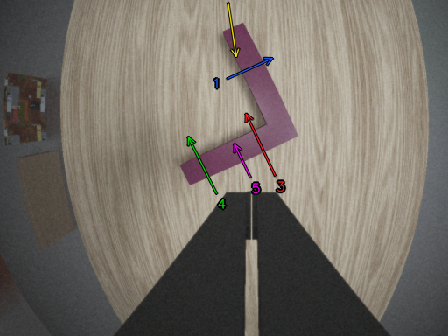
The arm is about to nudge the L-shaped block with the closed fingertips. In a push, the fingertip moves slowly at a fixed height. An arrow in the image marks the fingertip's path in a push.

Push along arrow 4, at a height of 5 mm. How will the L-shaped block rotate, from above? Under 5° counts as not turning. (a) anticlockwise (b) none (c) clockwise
c
